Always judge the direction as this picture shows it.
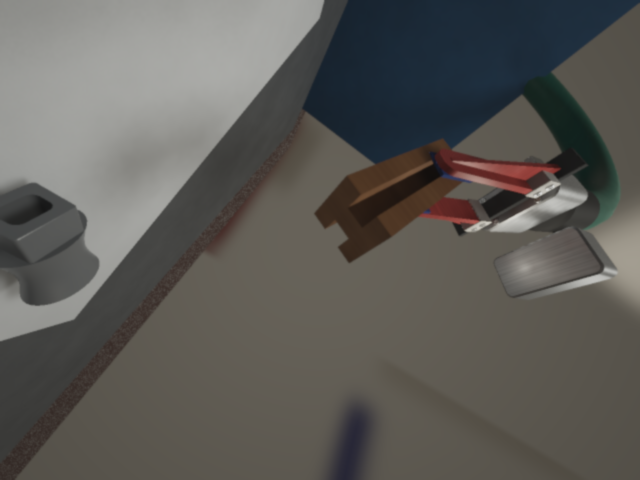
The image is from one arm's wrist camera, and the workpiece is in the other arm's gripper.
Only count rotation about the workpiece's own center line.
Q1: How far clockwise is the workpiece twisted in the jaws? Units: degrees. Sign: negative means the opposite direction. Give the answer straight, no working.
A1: 4.1
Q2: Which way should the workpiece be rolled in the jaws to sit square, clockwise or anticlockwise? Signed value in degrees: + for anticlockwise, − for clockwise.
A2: 4.1
